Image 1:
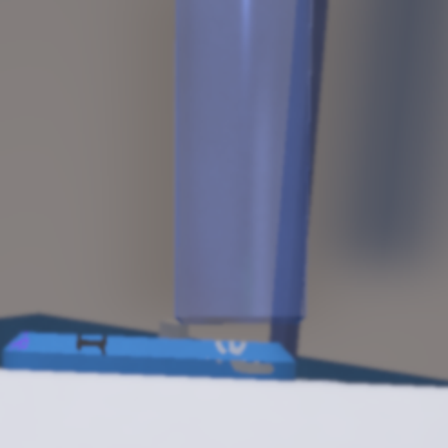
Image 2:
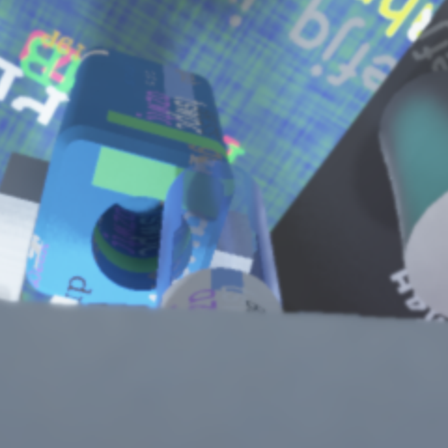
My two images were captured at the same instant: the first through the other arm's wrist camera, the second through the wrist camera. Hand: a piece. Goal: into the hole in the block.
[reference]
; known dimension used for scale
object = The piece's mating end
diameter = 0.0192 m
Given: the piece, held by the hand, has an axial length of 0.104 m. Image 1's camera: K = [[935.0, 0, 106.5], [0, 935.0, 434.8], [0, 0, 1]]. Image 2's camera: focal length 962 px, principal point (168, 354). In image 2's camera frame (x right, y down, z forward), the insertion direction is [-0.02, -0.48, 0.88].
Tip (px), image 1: (239, 323)
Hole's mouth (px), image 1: (170, 338)
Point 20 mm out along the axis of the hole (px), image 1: (177, 187)
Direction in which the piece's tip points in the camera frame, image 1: [0.01, 0.99, 0.11]
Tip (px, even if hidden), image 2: (214, 207)
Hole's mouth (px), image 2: (142, 245)
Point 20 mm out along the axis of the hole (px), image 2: (141, 286)
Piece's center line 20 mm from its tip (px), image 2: (215, 246)
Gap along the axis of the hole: 2.6 mm
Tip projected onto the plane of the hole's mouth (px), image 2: (213, 202)
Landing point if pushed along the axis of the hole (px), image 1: (238, 341)

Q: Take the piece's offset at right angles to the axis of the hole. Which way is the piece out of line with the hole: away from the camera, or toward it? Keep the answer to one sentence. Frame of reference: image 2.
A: It is out of line toward the camera.

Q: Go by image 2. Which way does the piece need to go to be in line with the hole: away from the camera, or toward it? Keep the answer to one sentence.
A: It needs to go away from the camera.

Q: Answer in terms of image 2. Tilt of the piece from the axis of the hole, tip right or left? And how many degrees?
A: 3° right

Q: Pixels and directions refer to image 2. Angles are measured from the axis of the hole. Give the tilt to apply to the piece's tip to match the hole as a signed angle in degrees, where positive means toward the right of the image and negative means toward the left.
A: -3°

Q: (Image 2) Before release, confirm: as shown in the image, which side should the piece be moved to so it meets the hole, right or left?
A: Left

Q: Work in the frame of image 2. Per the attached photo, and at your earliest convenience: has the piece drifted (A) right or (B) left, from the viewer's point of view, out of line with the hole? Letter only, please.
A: A
